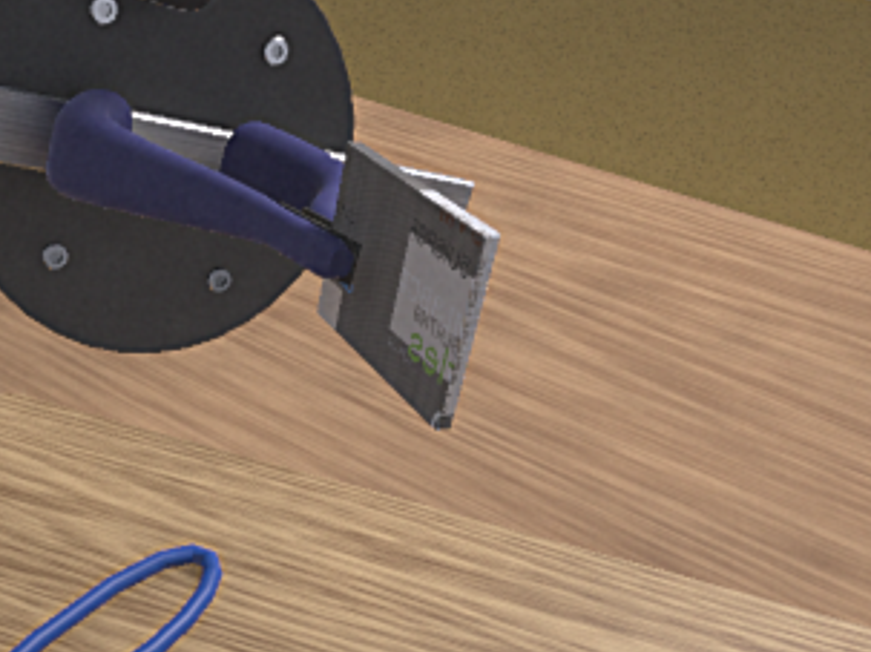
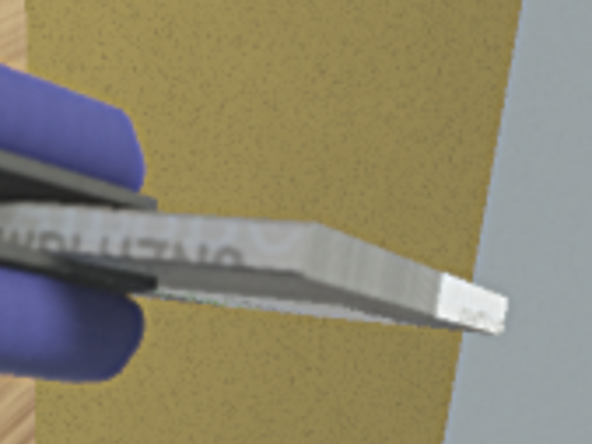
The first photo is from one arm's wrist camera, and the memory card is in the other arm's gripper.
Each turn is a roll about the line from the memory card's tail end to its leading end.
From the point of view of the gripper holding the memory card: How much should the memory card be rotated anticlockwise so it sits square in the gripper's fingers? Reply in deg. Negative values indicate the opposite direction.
10
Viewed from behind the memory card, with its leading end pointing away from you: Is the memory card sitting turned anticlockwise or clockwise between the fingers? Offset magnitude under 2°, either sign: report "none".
Clockwise
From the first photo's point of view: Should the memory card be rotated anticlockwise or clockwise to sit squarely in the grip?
Clockwise
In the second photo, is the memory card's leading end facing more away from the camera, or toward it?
Away
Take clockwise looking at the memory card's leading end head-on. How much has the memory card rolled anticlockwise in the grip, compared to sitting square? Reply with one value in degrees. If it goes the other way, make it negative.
10
